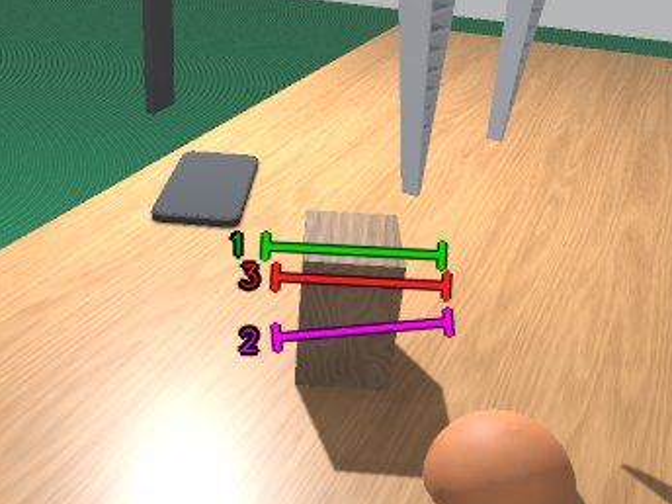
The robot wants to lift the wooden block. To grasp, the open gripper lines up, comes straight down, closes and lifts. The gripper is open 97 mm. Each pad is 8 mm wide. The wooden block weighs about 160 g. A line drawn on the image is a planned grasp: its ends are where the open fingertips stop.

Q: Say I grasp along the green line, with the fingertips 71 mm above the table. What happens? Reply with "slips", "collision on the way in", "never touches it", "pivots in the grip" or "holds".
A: holds
